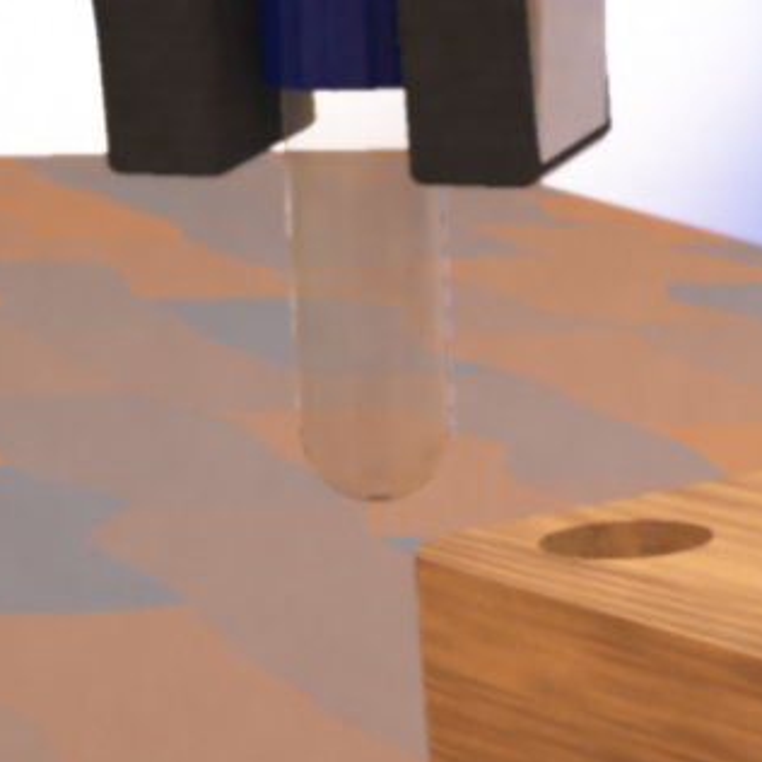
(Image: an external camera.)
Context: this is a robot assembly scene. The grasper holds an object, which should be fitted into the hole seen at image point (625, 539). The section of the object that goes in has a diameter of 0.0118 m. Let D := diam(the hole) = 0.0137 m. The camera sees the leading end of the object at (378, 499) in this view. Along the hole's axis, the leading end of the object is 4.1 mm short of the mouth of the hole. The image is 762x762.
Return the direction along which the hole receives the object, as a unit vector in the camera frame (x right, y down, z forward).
[0.04, 0.96, 0.26]
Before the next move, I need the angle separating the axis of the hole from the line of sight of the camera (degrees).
77.4 degrees
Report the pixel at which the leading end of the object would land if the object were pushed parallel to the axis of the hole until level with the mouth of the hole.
(382, 551)
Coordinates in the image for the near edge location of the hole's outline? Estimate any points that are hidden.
(629, 558)
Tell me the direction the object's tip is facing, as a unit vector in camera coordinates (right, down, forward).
[0.01, 0.96, 0.29]
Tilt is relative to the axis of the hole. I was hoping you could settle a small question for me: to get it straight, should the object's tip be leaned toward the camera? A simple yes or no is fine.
Yes
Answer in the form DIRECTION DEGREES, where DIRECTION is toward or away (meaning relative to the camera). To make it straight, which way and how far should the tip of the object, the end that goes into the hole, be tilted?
toward 1.9
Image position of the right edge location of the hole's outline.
(714, 534)
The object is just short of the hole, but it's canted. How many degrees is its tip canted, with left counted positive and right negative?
+1.7°
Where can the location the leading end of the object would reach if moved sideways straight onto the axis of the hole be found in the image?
(622, 487)
